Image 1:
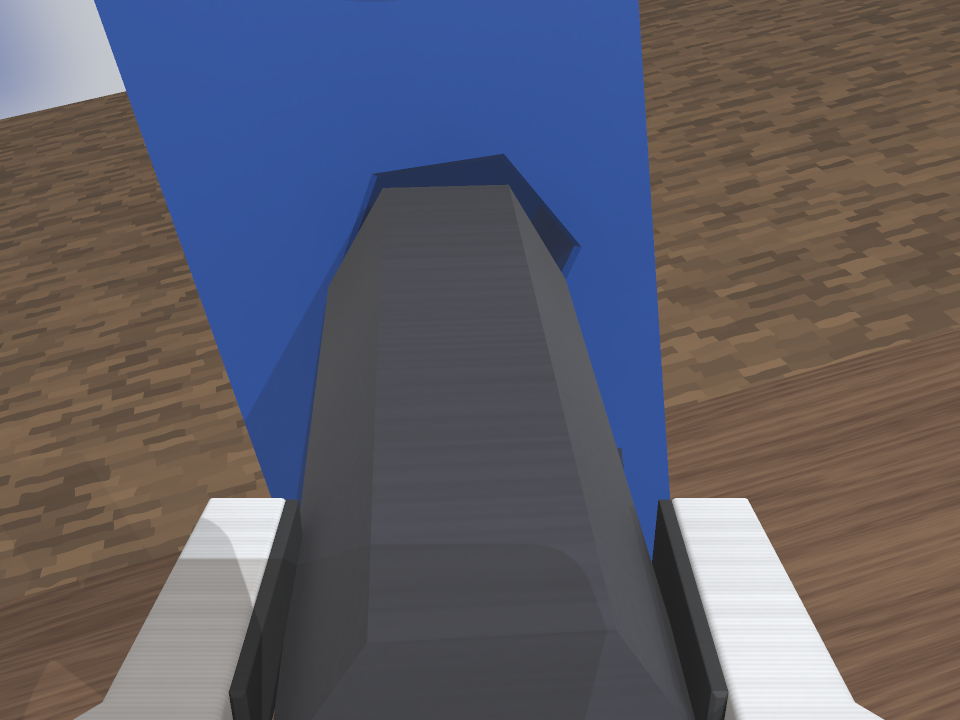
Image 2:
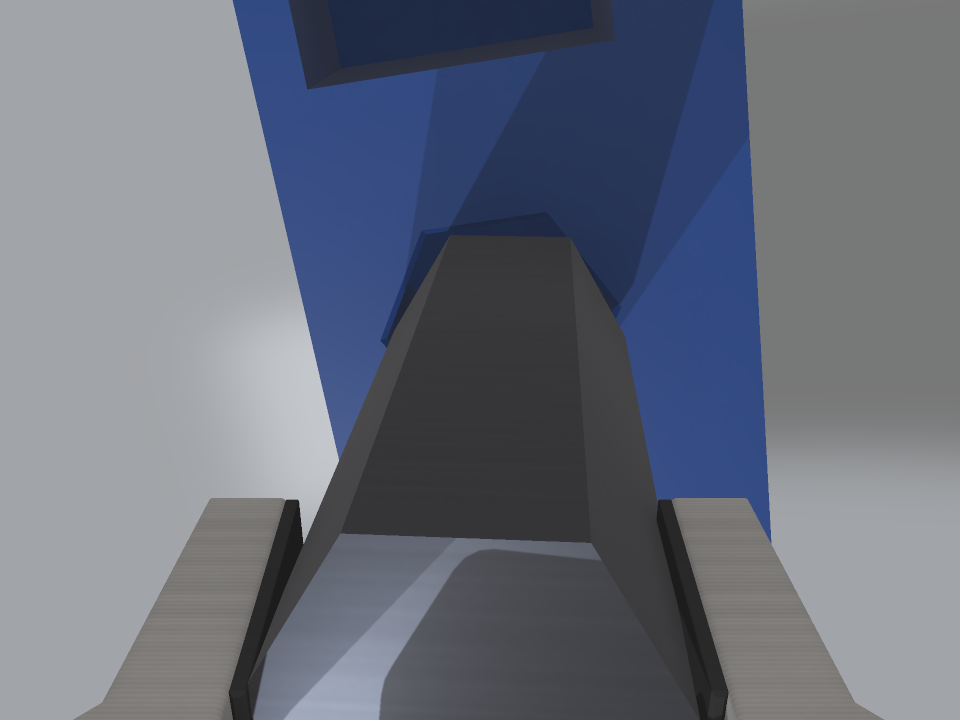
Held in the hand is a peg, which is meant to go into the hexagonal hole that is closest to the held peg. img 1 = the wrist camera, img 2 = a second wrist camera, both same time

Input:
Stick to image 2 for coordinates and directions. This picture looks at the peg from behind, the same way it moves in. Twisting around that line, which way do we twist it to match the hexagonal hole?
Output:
Counterclockwise.

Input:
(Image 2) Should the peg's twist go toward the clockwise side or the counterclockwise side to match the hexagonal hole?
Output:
counterclockwise

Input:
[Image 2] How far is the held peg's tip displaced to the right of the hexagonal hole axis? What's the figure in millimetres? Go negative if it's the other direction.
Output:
2

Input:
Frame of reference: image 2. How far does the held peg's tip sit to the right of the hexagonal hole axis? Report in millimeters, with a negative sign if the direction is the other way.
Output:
2

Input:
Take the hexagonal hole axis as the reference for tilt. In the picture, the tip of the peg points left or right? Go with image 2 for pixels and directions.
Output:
right

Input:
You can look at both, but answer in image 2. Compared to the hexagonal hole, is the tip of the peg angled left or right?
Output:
Right.

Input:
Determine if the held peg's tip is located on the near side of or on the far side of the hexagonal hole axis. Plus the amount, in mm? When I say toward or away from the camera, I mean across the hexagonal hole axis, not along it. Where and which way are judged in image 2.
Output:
0 mm

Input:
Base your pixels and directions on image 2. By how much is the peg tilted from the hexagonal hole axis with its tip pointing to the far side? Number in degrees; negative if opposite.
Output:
0

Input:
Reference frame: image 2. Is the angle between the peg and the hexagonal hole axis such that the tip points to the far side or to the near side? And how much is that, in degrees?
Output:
0°
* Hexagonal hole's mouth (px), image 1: [456, 265]
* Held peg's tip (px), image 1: [447, 282]
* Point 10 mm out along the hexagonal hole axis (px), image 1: [456, 294]
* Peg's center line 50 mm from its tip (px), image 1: [464, 472]
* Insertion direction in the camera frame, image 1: [-0.02, -0.55, 0.84]
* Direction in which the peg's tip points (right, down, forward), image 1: [-0.07, -0.54, 0.84]
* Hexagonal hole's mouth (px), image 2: [499, 323]
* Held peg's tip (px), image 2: [508, 333]
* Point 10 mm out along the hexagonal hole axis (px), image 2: [500, 343]
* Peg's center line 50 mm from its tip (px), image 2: [492, 474]
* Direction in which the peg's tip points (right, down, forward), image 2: [0.07, -0.38, 0.92]
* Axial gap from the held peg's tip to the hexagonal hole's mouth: 6 mm
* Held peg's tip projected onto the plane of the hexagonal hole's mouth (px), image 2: [508, 322]
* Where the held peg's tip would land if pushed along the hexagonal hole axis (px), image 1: [448, 266]

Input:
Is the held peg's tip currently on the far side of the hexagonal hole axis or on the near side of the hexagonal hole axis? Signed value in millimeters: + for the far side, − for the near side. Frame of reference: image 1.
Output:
0

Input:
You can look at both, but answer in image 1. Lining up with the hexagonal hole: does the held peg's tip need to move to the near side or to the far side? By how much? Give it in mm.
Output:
0 mm
